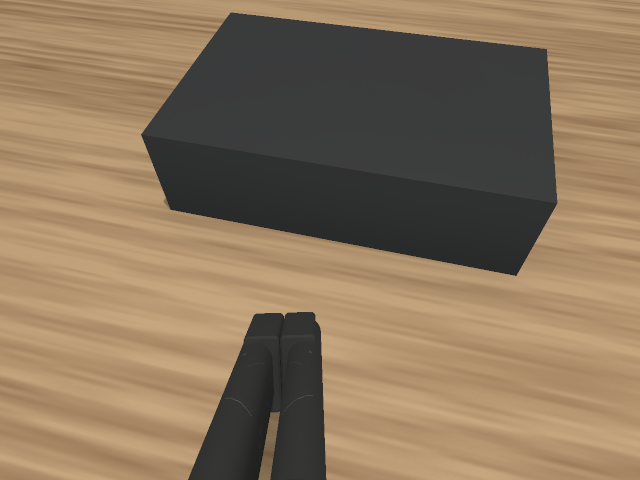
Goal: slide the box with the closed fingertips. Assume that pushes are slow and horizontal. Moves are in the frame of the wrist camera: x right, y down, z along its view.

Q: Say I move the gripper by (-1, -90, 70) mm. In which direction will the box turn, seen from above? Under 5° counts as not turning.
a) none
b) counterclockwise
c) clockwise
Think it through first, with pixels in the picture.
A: The push goes from (285, 345) to (294, 104).
In the picture, it goes mostly up.
The center of mass is at (357, 129). Projected to the push's height, it's at (358, 114).
The push's line passes left of the center of mass.
Pushing up, left of the center of mass, turns it clockwise.
Answer: c
